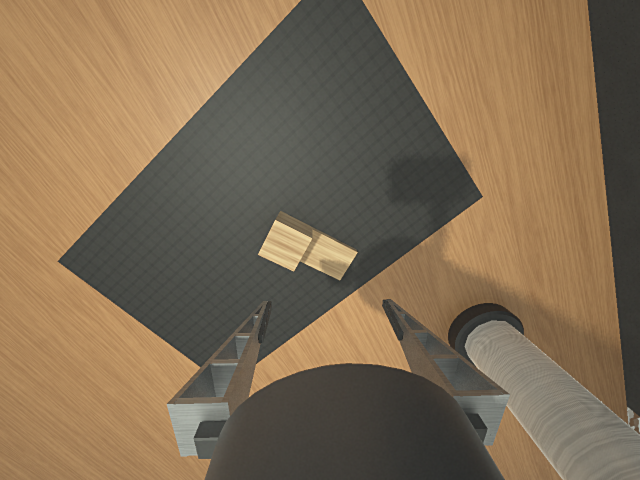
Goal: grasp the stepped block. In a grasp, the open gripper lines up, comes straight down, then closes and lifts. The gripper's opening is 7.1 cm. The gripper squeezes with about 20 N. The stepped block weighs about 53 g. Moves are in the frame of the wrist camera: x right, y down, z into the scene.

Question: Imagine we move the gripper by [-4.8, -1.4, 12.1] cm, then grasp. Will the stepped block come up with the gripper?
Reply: No

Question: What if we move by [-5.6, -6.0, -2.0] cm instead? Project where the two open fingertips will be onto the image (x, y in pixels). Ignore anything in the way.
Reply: [164, 205] and [292, 205]

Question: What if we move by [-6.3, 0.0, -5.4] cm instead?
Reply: [96, 337] and [267, 334]

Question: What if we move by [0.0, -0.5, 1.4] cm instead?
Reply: [276, 291] and [377, 289]

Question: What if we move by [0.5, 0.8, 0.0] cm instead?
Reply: [279, 317] and [389, 315]
